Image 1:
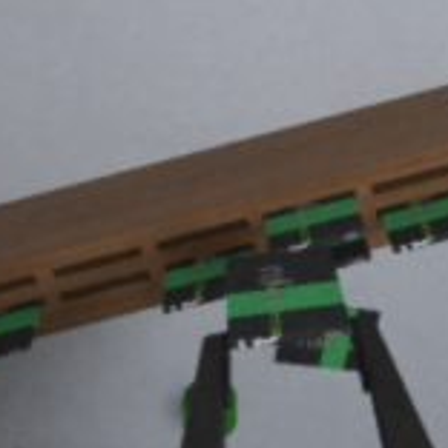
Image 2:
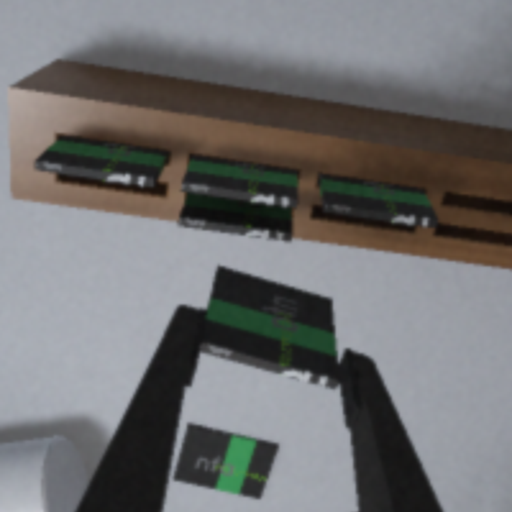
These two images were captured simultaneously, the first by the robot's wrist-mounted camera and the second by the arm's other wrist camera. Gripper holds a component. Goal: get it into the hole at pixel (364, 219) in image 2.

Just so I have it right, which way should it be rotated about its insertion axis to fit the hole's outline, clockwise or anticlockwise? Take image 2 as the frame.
Anticlockwise

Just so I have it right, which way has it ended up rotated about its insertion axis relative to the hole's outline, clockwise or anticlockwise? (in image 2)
Clockwise

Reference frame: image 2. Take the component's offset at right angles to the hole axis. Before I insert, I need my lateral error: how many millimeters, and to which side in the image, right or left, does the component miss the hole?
21 mm, left

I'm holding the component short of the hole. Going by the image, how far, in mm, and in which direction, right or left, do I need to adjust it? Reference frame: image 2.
21 mm, right

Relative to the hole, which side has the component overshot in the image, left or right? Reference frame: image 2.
Left
